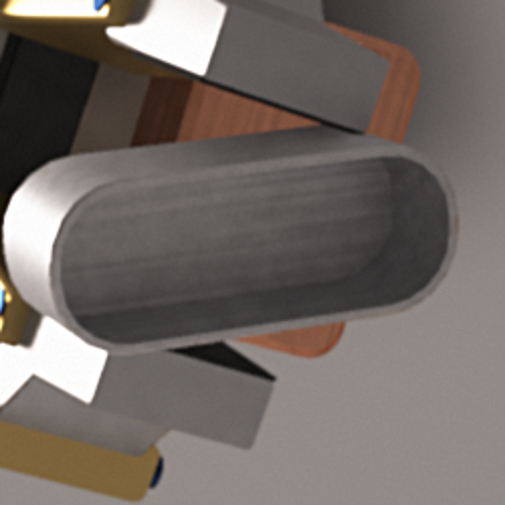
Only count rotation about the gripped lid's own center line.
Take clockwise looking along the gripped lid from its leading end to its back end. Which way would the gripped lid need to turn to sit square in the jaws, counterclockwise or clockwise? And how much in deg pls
Clockwise, 24°
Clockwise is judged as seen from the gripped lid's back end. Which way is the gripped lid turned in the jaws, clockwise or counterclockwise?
Clockwise
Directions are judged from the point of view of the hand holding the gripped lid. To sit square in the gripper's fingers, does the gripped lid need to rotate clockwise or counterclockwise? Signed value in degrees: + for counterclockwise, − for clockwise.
24
